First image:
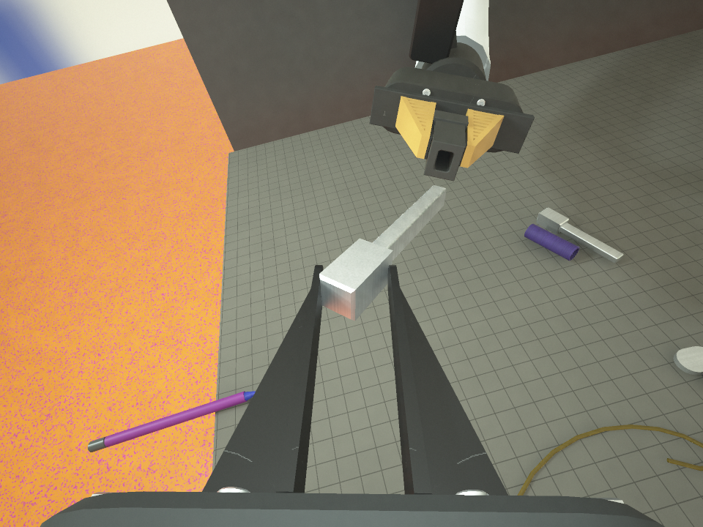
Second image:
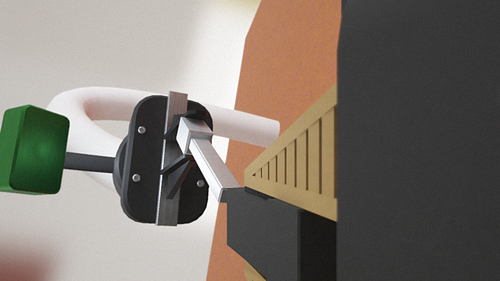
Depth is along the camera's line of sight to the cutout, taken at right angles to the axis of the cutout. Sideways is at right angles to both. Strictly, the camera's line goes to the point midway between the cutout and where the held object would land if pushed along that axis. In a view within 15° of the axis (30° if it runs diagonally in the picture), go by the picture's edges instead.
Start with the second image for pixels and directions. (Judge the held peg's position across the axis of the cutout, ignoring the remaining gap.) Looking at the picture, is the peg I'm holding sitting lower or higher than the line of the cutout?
higher
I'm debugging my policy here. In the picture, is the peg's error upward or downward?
Upward
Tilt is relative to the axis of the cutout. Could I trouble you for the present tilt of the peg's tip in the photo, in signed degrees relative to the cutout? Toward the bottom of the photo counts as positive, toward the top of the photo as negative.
+19°
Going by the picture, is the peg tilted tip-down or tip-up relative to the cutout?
tip-down
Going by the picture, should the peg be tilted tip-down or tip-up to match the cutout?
tip-up
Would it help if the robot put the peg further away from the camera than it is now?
No
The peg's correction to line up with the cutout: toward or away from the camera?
Toward
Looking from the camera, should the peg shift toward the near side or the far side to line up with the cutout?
Near side
